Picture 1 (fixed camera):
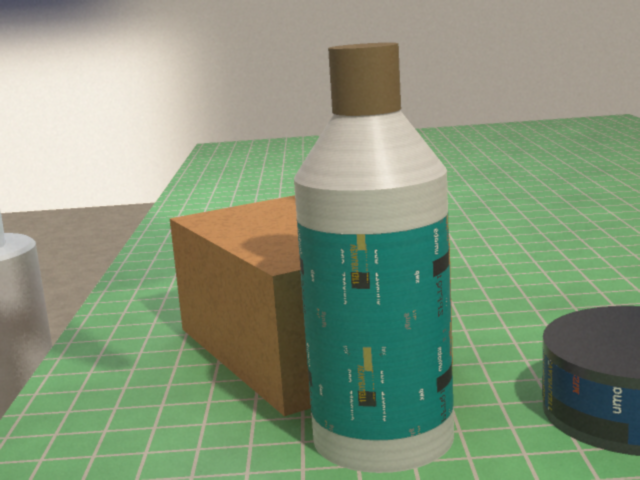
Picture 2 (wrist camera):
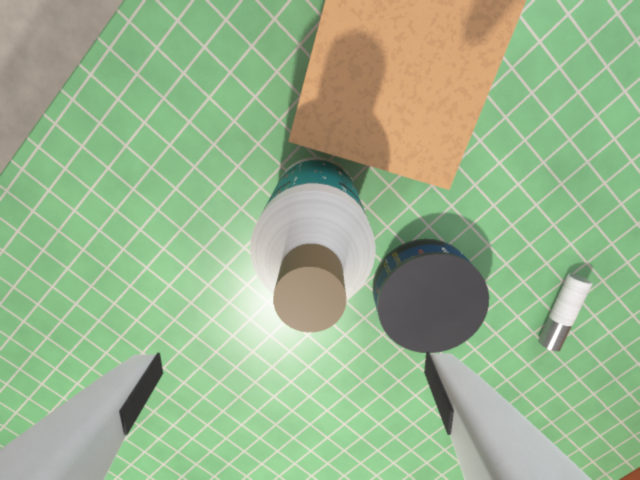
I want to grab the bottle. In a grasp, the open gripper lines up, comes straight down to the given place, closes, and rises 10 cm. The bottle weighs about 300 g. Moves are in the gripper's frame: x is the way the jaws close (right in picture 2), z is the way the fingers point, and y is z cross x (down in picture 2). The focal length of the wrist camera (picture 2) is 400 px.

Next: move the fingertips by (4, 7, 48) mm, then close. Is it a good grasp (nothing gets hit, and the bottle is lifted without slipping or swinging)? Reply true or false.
false

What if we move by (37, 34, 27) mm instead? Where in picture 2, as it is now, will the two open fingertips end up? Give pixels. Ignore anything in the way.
(284, 389) and (491, 389)

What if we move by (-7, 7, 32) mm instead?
(176, 329) and (387, 329)

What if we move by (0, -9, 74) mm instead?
(215, 256) and (390, 255)

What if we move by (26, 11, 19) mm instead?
(252, 355) and (479, 355)

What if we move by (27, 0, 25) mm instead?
(255, 323) and (478, 322)

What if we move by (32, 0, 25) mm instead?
(268, 322) and (492, 322)

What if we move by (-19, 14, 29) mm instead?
(147, 348) and (358, 348)

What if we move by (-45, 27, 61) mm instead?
(126, 333) and (300, 332)
